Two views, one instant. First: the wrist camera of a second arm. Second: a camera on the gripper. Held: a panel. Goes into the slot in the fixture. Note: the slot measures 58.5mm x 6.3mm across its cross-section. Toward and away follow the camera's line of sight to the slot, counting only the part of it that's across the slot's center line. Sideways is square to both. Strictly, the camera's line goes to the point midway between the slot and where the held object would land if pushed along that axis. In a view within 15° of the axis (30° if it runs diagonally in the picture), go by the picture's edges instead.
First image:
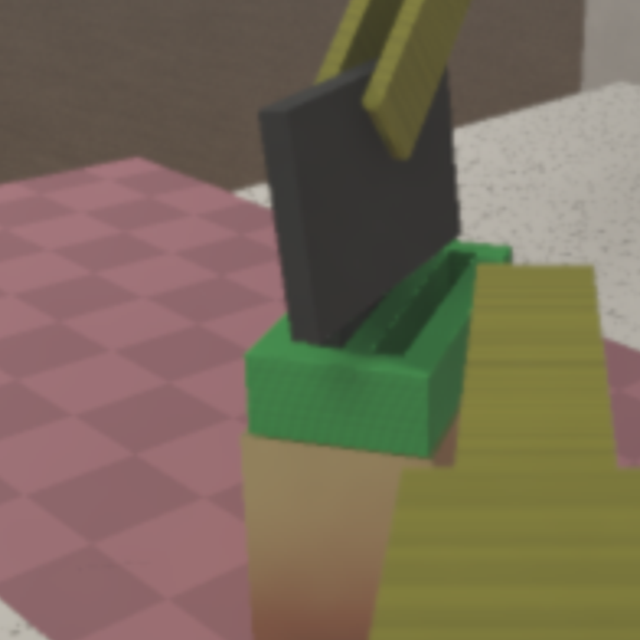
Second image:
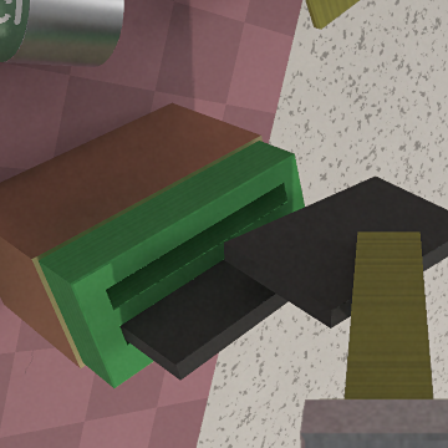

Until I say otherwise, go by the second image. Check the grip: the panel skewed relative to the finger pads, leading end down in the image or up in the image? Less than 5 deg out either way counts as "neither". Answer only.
Up
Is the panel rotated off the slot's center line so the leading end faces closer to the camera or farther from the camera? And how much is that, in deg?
Closer, 5 deg
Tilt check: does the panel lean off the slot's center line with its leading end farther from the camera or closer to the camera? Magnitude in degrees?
Closer, 5 deg
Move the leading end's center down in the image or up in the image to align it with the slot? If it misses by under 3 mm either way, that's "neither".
Down
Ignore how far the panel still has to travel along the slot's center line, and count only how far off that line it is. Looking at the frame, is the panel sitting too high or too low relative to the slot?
Too high
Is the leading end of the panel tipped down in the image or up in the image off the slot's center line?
Up
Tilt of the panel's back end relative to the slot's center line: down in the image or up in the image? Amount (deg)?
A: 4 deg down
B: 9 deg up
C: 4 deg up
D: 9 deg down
A
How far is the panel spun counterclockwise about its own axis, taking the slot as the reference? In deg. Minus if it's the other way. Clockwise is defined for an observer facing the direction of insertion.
-10
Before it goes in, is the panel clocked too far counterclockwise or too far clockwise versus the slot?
clockwise
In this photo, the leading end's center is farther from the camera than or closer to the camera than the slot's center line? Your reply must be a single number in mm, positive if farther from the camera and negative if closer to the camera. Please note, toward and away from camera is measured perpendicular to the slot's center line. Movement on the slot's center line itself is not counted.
+17.6
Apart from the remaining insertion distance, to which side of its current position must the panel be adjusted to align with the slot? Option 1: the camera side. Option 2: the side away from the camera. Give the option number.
1
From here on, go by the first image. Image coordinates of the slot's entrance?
[428, 297]
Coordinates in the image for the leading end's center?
[385, 283]
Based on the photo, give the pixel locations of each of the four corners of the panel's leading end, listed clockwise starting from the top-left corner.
[291, 342], [438, 233], [462, 235], [319, 345]
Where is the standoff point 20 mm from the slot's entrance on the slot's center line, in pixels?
[429, 202]
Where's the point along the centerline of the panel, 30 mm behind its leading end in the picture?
[366, 120]
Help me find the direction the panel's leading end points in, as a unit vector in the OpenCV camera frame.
[0.06, 0.91, 0.41]
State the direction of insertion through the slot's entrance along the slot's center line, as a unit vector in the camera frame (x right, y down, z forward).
[-0.04, 0.91, 0.42]
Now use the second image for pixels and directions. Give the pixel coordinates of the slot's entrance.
[205, 241]
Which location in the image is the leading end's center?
[305, 214]
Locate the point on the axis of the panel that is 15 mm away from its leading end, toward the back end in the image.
[344, 235]
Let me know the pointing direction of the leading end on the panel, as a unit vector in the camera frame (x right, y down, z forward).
[-0.75, -0.37, 0.54]
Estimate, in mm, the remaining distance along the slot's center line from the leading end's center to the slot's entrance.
12.3 mm
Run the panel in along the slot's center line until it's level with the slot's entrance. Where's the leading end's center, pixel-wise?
[277, 201]
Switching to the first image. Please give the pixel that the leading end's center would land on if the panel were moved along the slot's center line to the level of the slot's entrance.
[385, 346]
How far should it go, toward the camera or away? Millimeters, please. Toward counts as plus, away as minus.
-24.3 mm
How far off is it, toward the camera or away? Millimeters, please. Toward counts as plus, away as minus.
+24.3 mm
